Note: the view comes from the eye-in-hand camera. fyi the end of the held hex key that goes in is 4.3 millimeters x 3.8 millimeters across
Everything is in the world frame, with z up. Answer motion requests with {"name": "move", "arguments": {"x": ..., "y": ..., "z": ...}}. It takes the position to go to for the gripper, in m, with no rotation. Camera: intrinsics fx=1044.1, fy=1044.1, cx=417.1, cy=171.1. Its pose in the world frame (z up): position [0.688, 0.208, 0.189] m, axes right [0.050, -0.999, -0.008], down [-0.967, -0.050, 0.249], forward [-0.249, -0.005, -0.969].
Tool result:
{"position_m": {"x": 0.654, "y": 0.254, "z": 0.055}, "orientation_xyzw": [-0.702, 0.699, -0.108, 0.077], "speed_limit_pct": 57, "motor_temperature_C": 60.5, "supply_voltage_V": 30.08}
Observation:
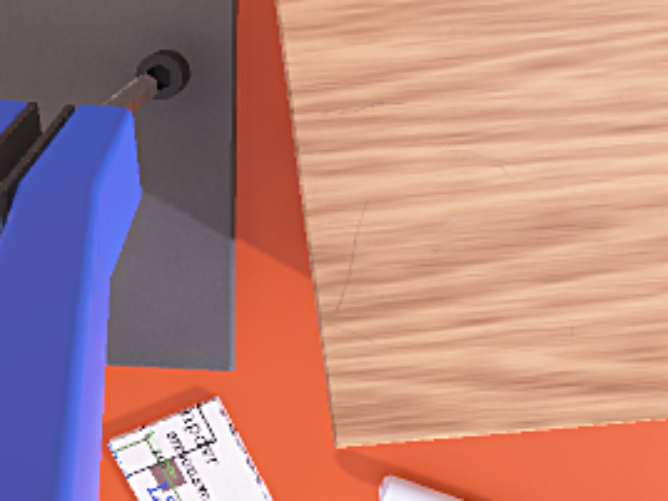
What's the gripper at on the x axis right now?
0.654
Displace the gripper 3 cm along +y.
{"name": "move", "arguments": {"x": 0.654, "y": 0.284, "z": 0.055}}
